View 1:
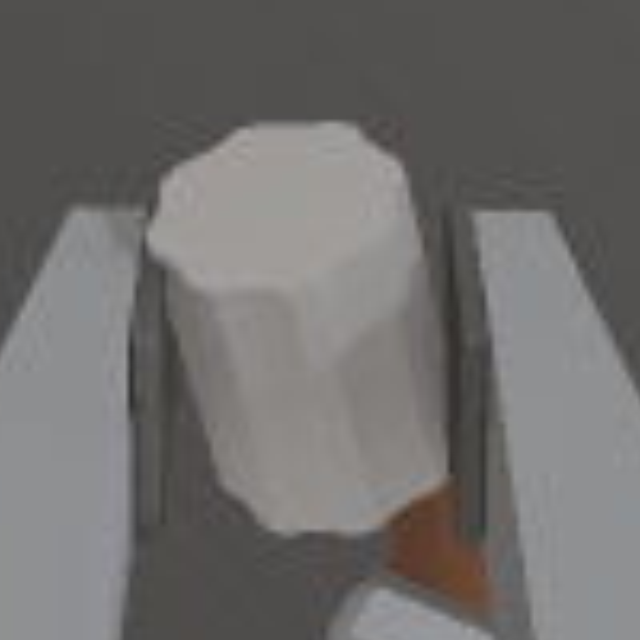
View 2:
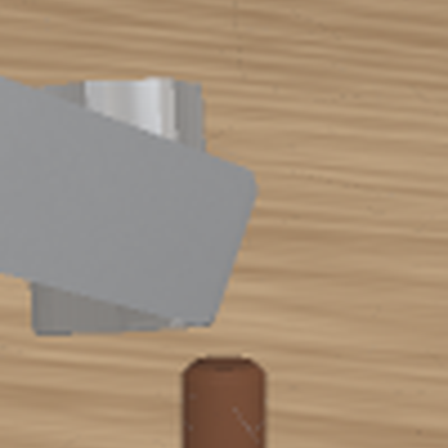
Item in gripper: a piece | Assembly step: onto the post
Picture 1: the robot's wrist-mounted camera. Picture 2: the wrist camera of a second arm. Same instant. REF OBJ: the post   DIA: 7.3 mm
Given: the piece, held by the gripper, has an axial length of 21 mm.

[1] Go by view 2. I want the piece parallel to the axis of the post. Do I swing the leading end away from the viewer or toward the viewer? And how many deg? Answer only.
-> away, 11°
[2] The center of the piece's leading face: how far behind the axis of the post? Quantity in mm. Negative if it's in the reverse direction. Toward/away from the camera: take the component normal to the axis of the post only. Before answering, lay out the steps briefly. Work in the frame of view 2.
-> View 2: leading end at (123, 330), post at (224, 363)
View 1: leading end at (340, 448), post at (451, 401)
Let g be the gap along the axis, d the offset away from view 2's camera, and s the offset to the right in view 2
s ≈ -8.6 mm
In view 2 it looks 2.9 mm out along the axis: 0.97 g + 0.24 d + 0.01 s = 2.9
In view 1 it looks -6.9 mm across the axis (right is positive): -0.93 d + 0.36 s = -6.9
Solving: g = 2.1 mm, d = 4.1 mm
Final answer: +4.1
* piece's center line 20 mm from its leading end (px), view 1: (277, 214)
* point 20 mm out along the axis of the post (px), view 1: (463, 176)
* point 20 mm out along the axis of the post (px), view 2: (224, 128)
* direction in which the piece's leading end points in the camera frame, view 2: [0.05, 1.00, 0.06]
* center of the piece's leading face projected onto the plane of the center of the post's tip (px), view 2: (124, 353)
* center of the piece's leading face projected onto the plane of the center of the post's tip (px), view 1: (340, 470)
